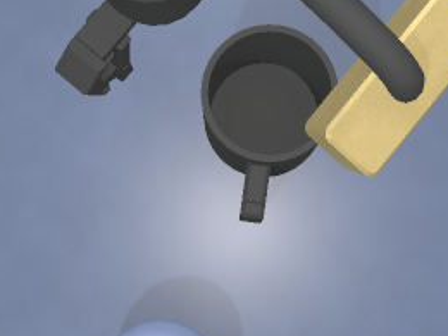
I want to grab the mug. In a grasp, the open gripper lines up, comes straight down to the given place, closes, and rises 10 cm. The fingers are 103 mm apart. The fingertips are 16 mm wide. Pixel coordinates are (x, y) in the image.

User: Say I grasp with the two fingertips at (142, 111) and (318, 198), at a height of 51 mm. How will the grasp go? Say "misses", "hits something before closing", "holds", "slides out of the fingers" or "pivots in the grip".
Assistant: holds
